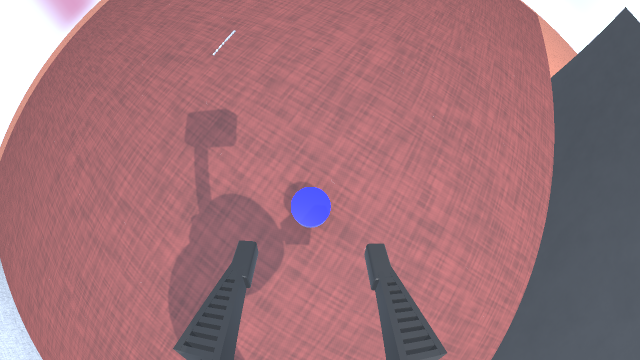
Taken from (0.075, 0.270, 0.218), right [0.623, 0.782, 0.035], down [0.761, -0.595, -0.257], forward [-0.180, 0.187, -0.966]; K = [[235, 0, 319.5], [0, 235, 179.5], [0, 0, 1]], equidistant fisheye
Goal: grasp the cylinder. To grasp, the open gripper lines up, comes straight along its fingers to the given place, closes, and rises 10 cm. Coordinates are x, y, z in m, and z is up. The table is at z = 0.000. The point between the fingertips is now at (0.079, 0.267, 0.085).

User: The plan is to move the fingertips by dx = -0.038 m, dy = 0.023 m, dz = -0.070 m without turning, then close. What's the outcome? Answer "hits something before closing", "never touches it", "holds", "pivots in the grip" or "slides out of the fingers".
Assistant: holds

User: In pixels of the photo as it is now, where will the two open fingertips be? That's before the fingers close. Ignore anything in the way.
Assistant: (271, 195) and (339, 196)

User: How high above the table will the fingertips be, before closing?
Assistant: 0.015 m

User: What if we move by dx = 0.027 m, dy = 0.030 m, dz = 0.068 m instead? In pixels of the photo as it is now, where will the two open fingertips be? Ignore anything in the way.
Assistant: (347, 266) and (509, 249)

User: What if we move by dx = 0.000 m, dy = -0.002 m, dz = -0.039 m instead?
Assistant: (267, 248) and (350, 249)

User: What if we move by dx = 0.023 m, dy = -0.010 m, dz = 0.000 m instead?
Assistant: (268, 289) and (375, 290)

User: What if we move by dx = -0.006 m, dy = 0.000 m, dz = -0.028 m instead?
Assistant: (261, 239) and (350, 241)

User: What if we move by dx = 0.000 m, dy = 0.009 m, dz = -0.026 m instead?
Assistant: (276, 239) and (366, 240)

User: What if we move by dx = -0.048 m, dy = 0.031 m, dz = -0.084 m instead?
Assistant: (273, 185) and (337, 186)

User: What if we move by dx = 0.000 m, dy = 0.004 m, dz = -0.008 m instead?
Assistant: (265, 243) and (366, 245)
